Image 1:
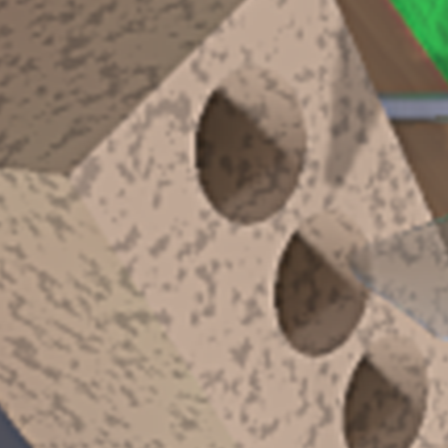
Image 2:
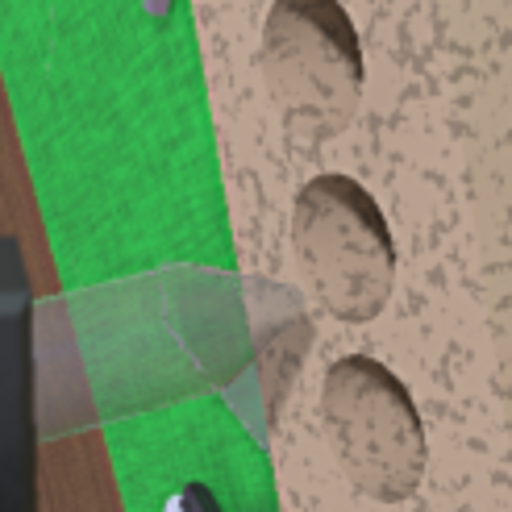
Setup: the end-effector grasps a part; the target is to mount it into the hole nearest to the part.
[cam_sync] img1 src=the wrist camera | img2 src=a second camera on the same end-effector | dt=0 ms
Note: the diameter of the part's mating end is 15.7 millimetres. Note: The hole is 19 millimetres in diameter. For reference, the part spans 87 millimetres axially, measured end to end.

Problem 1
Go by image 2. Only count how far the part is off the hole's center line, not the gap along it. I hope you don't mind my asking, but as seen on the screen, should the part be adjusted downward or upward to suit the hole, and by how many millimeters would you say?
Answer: Upward, 4.8 mm
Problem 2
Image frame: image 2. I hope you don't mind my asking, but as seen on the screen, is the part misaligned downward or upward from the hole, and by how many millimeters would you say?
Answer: Downward, 4.8 mm
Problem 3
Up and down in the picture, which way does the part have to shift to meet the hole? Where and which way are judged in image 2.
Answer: Up
